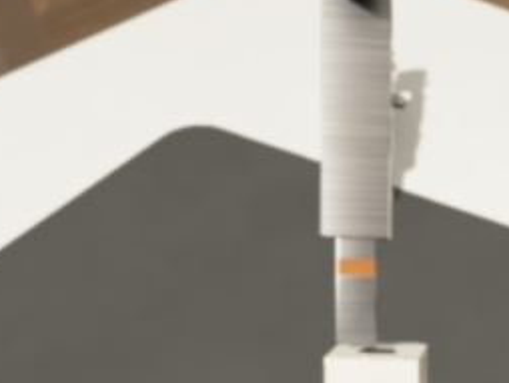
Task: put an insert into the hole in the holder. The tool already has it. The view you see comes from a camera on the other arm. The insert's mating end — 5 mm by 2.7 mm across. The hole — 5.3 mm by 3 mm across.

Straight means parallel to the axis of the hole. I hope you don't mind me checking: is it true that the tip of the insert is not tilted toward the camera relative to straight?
No

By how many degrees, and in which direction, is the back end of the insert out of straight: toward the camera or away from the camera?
11.6°, away from the camera

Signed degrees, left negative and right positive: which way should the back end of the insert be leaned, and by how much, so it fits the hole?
-1.9°

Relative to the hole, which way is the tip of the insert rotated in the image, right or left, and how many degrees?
Left, 1.9 degrees

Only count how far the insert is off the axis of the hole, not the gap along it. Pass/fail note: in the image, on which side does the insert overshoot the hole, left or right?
Left

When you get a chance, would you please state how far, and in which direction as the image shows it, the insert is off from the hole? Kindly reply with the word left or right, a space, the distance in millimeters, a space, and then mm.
left 2.7 mm
